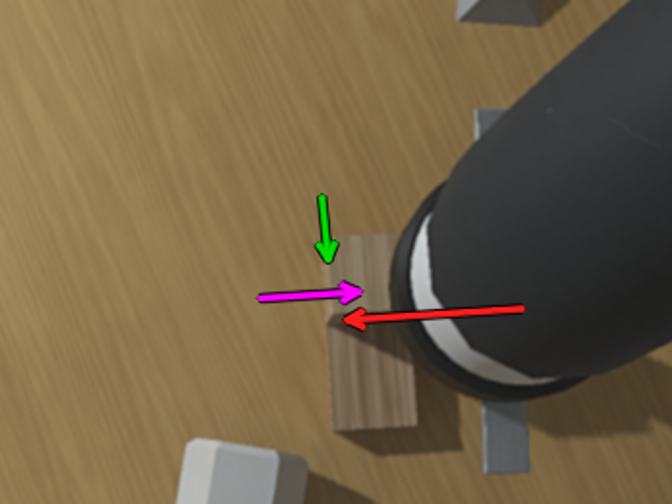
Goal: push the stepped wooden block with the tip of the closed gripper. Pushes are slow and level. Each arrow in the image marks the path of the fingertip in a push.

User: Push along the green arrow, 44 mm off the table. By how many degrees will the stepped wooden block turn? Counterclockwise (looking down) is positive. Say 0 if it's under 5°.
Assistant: 10
